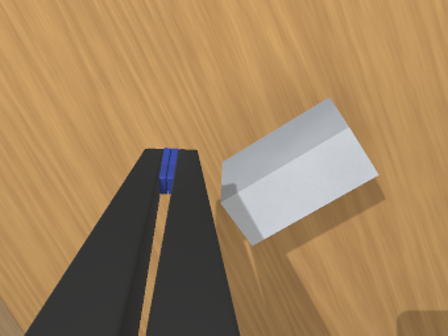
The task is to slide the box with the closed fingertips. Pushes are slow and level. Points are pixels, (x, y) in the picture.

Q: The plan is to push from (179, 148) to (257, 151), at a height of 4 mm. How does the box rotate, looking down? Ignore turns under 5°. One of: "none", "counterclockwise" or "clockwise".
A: counterclockwise
